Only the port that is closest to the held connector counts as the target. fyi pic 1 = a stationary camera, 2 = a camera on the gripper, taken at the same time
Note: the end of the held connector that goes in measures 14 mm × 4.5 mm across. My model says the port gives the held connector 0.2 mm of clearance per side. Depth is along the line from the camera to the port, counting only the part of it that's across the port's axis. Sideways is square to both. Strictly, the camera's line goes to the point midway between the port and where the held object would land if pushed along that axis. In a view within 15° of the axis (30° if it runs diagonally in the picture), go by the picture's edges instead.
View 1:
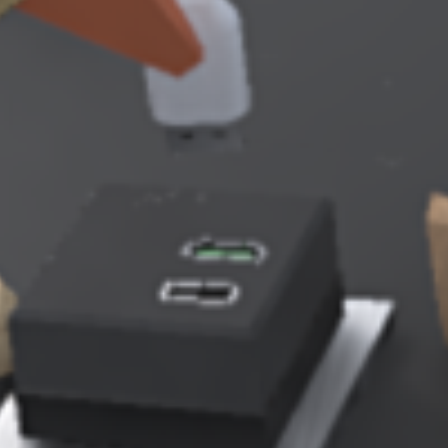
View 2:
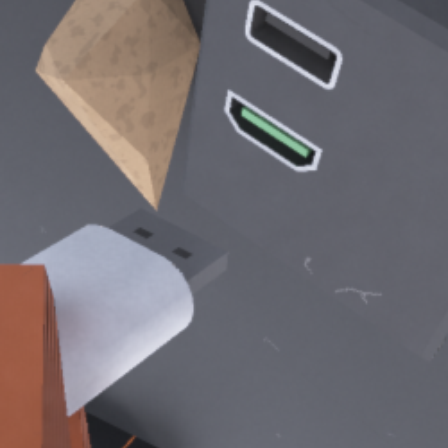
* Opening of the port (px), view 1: (225, 250)
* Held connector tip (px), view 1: (206, 145)
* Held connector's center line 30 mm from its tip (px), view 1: (188, 19)
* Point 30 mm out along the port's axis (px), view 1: (210, 110)
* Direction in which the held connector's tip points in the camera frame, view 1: [0.15, 0.79, 0.60]
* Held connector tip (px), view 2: (184, 243)
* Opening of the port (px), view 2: (270, 135)
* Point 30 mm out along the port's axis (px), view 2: (126, 265)
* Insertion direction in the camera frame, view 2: [0.58, -0.61, 0.54]
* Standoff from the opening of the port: 21 mm
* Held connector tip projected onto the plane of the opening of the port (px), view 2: (281, 153)
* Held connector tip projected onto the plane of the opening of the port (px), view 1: (216, 245)
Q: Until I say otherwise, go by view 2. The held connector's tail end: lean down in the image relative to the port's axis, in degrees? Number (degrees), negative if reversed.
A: -7
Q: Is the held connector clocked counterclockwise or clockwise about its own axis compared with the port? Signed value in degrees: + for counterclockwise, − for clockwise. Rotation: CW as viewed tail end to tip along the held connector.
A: +13
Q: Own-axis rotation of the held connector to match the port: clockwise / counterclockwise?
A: Clockwise
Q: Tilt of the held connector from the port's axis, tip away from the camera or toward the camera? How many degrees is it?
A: Away, 10°
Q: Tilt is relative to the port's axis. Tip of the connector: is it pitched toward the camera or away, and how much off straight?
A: Away, 10°
